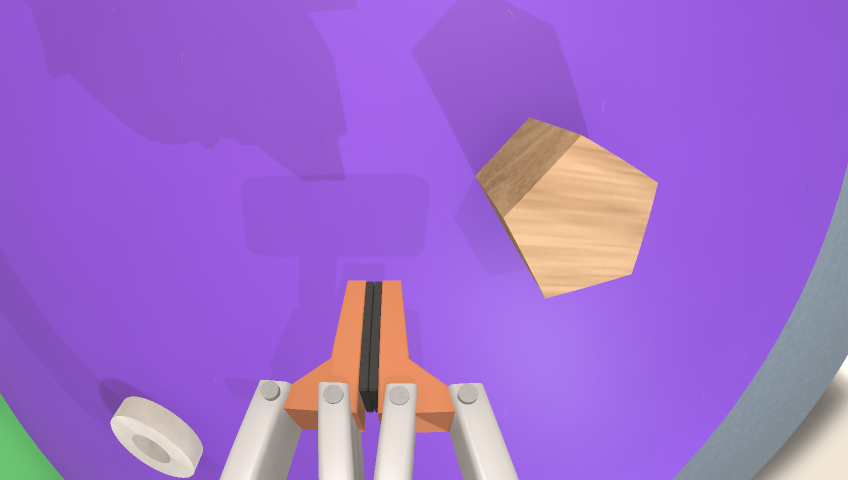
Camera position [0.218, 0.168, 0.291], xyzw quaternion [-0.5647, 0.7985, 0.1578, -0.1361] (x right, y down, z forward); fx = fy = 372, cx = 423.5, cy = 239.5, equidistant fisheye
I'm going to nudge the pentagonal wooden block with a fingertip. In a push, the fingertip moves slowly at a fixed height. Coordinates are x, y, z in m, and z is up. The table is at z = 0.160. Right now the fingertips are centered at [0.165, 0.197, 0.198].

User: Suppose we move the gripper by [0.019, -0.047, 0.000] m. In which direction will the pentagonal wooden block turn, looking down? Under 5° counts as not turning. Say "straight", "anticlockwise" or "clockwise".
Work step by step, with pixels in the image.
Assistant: The push goes from [376, 297] to [516, 186].
In the image, it goes mostly right.
The center of mass is at [560, 200]. Projected to the push's height, it's at [580, 217].
The push's line passes above the center of mass.
Pushing right, above the center of mass, turns it clockwise.
Answer: clockwise

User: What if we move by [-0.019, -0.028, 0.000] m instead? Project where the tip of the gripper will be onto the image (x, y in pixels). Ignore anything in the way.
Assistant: [483, 320]

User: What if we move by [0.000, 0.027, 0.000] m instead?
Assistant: [297, 321]

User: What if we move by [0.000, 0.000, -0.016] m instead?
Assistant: [380, 271]

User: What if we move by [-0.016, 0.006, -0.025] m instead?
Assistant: [384, 299]

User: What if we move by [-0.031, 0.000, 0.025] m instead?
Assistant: [413, 427]

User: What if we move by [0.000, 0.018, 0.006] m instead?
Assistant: [318, 325]

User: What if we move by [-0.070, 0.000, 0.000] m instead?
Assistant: [445, 431]
